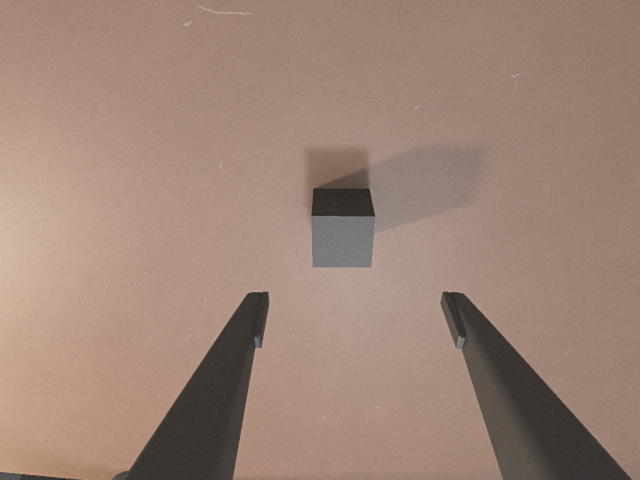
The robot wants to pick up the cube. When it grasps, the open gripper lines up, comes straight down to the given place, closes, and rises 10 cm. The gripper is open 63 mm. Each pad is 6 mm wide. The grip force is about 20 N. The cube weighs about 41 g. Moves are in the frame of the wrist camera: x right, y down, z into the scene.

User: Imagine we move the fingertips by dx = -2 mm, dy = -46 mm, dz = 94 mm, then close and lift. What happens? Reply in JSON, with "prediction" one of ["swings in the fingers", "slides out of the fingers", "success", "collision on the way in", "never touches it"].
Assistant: {"prediction": "success"}

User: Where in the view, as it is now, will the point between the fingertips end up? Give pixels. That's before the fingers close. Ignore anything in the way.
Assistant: (338, 198)

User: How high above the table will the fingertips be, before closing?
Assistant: 14 mm

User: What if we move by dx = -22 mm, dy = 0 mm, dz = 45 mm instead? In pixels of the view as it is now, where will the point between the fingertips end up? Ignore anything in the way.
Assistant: (301, 283)

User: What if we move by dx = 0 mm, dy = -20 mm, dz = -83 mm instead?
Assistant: (402, 243)

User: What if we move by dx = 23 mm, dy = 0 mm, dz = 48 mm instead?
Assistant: (393, 282)

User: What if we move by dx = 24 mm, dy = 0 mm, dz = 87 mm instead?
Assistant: (382, 275)
